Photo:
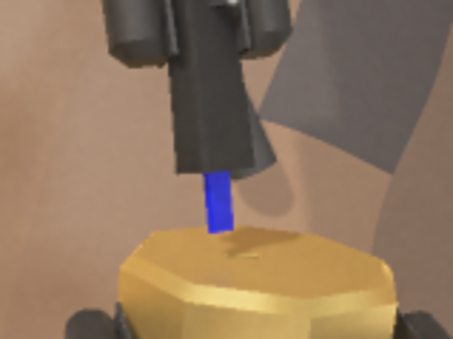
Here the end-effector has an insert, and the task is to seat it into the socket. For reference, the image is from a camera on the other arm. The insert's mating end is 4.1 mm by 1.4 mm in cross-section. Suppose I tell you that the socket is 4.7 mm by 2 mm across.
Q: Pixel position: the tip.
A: (221, 231)
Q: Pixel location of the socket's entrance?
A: (243, 255)
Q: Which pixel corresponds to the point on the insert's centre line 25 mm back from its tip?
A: (201, 32)
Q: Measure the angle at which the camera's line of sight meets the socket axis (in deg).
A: 75°
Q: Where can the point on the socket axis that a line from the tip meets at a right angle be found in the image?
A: (245, 229)
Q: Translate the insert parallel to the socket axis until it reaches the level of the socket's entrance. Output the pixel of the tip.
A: (219, 257)
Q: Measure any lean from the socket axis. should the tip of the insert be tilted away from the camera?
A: yes
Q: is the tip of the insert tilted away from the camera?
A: no
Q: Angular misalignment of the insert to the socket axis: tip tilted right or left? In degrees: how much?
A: right, 9°
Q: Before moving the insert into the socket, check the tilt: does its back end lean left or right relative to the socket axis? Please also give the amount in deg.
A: left, 9°
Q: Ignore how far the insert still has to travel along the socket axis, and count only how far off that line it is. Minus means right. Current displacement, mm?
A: 3.1 mm
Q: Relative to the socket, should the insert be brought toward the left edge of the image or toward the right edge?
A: It should be brought toward the right edge.
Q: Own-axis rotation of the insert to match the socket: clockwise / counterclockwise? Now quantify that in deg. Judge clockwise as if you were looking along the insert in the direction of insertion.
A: Unclear from this view: somewhere between 47° clockwise and 6° clockwise. I'd look again from closer, or from another side.
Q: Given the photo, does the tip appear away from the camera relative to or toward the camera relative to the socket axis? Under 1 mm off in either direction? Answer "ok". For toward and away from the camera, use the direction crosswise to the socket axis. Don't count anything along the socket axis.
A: toward
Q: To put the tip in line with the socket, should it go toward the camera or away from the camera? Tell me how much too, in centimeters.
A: away, 0.20 cm
